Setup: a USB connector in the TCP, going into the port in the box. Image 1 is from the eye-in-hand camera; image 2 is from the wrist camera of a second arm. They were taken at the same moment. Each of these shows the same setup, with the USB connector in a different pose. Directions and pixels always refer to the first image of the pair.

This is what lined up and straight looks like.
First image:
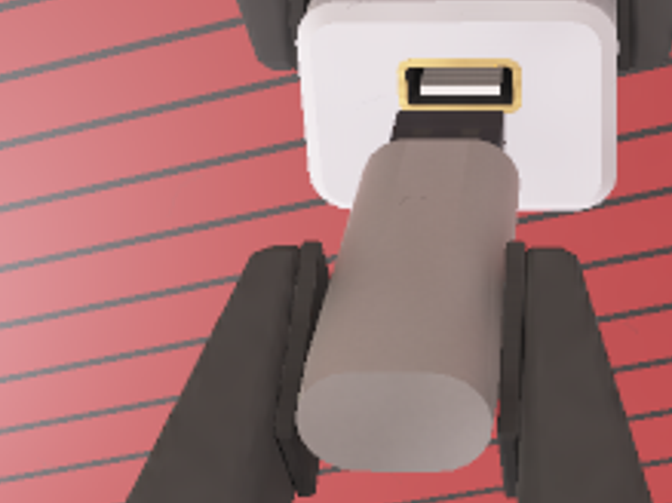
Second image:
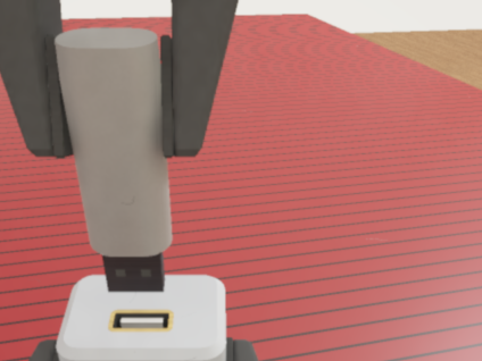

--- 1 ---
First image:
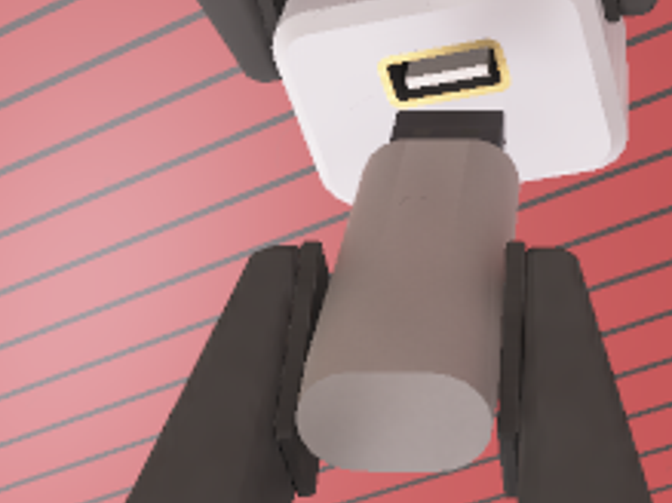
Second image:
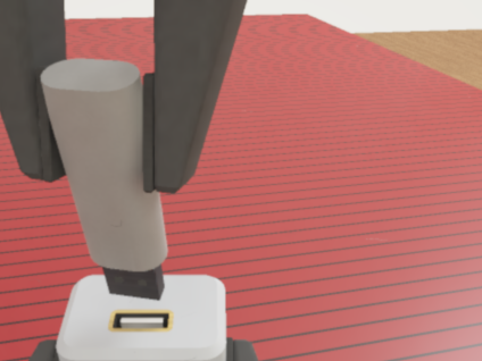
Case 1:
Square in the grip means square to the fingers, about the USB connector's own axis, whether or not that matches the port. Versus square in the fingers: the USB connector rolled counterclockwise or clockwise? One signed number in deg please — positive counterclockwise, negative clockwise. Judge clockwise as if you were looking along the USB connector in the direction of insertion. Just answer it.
0
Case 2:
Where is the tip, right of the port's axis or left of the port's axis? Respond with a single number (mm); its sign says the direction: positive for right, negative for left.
+2

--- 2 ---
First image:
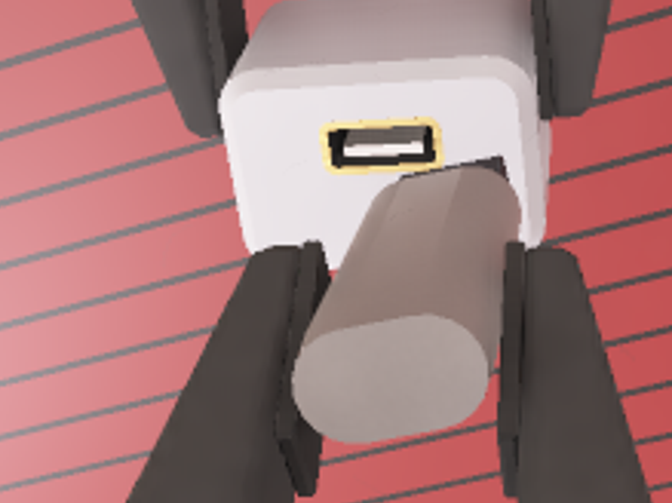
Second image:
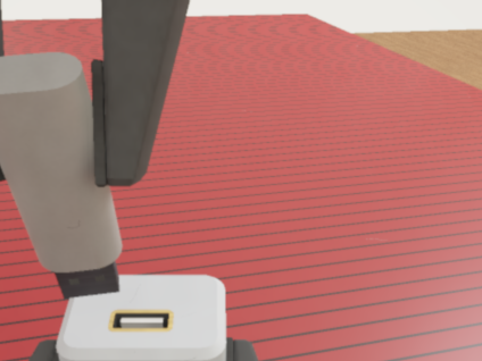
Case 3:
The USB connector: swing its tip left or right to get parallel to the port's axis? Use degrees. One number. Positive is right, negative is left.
-3
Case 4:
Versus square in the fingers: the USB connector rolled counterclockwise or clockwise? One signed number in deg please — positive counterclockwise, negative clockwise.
+12
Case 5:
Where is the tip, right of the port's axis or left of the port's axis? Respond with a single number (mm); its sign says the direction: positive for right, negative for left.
+9

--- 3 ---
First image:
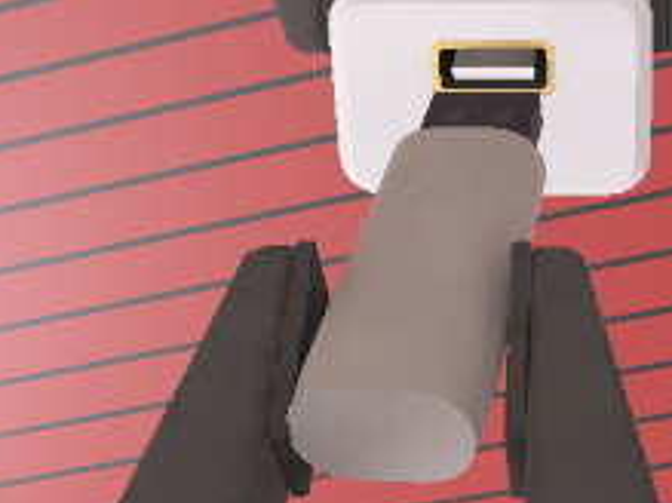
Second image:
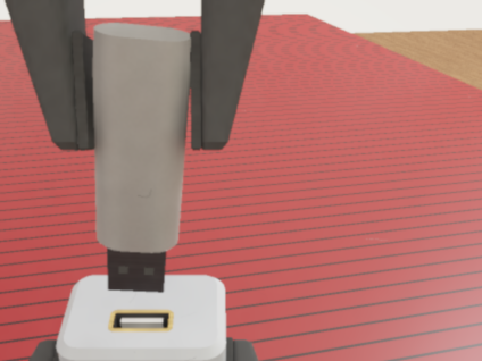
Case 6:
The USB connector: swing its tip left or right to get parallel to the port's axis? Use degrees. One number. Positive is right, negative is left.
-5
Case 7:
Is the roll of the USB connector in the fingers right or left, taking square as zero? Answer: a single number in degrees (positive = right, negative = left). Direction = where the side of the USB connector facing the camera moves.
-4
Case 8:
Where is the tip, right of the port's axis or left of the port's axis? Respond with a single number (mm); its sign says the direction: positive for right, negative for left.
0

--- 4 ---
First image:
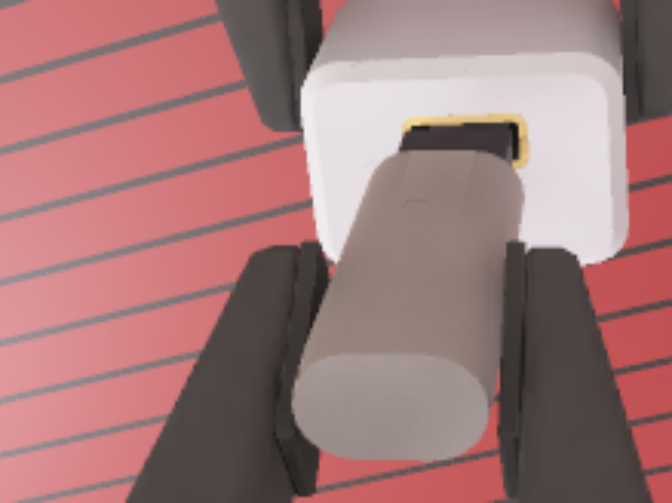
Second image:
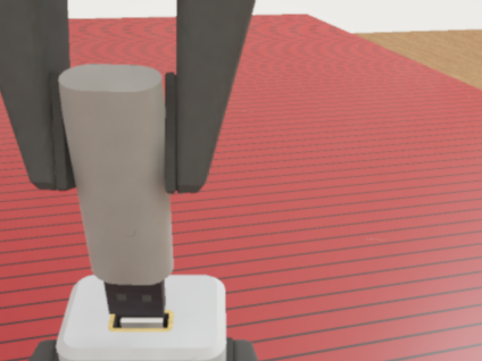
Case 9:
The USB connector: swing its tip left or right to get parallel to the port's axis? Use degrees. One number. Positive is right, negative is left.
-1
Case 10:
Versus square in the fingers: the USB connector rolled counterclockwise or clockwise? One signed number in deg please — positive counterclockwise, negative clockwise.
0
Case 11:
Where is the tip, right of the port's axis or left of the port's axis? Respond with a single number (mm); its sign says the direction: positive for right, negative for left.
-1

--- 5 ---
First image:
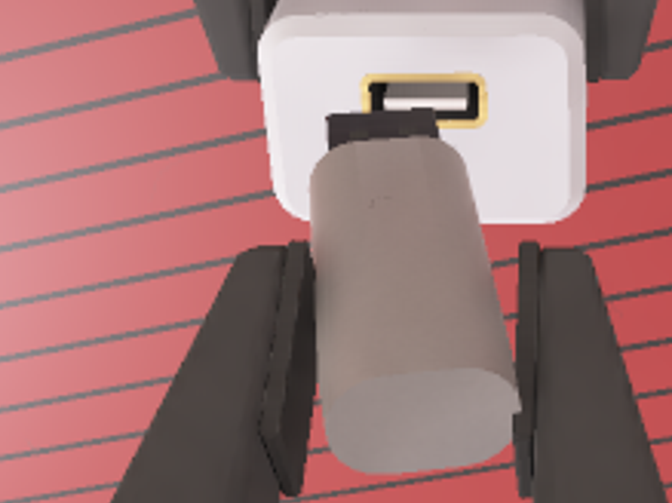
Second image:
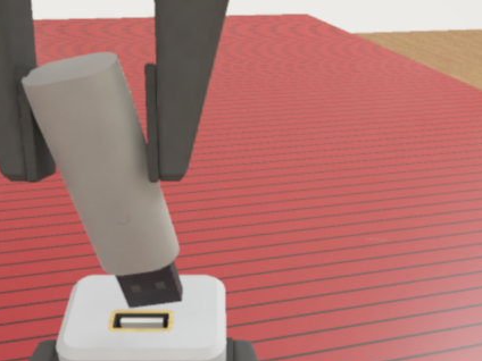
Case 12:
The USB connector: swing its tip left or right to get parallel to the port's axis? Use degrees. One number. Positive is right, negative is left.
+11
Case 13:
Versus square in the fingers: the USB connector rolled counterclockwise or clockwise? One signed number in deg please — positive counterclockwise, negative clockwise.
-1
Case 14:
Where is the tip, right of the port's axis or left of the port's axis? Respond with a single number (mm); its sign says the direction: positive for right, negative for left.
-4
